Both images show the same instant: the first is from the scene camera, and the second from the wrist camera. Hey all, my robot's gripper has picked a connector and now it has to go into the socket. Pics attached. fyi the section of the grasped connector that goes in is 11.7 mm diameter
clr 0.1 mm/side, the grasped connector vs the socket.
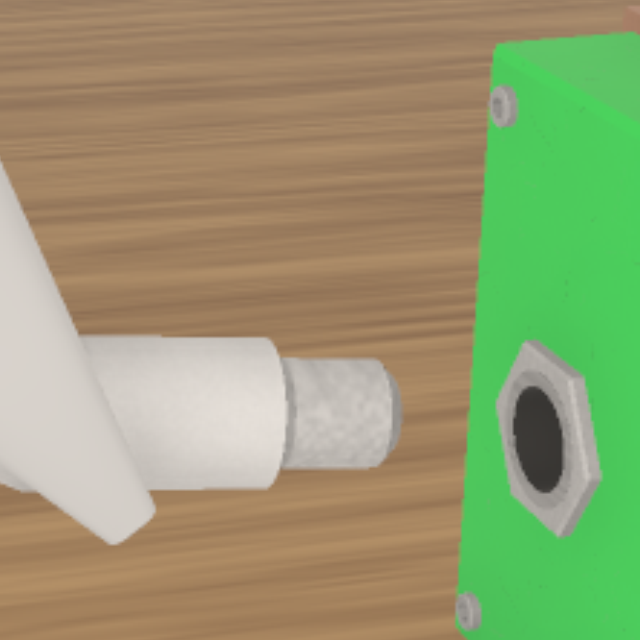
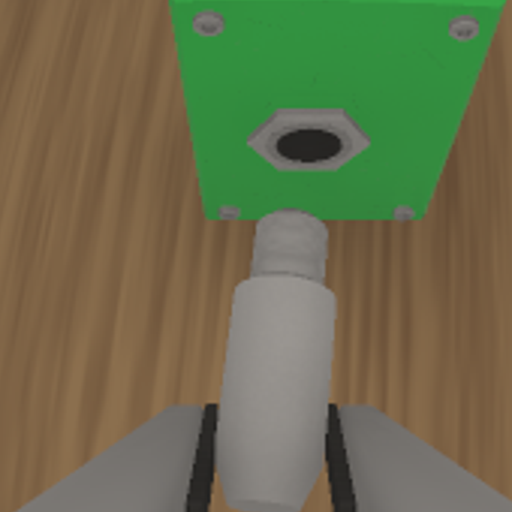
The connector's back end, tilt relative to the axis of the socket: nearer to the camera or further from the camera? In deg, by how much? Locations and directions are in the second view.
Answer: Nearer, 6 degrees

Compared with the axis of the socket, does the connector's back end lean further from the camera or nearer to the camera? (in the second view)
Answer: Nearer

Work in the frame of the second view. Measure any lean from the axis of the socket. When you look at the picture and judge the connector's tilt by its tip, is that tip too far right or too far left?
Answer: The tip is too far right.

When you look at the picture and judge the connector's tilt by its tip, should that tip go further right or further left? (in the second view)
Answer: The tip should go further left.

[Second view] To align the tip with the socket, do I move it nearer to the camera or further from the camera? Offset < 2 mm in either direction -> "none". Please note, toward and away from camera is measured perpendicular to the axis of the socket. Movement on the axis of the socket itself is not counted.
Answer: Further

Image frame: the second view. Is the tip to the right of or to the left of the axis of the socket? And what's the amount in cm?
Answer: Left, 0.3 cm

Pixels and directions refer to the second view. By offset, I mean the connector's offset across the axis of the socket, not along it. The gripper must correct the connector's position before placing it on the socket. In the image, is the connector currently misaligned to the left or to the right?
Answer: To the left
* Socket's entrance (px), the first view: (538, 439)
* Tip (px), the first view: (388, 413)
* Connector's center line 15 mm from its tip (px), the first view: (254, 413)
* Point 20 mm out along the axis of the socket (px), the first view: (370, 464)
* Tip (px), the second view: (293, 221)
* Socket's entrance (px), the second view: (309, 145)
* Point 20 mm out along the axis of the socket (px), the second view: (311, 249)
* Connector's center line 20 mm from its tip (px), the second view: (281, 334)
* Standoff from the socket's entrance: 1.7 cm
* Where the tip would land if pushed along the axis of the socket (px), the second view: (291, 133)
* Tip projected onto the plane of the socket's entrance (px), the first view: (528, 393)
